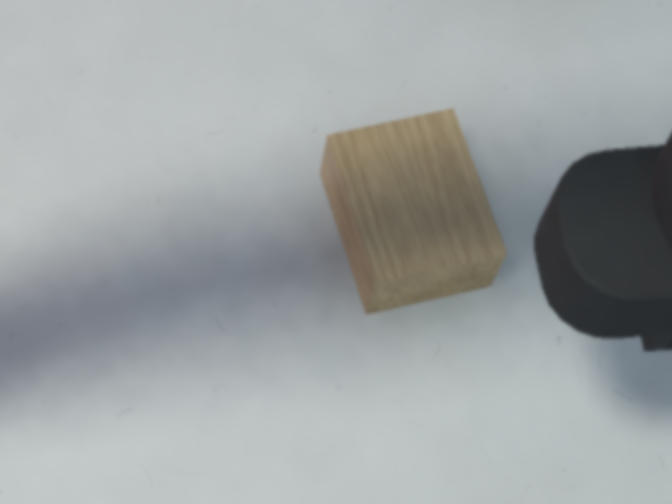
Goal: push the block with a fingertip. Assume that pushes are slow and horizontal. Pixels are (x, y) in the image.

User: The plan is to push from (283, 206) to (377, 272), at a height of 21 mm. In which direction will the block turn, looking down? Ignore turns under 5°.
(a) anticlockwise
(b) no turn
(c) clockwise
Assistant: a
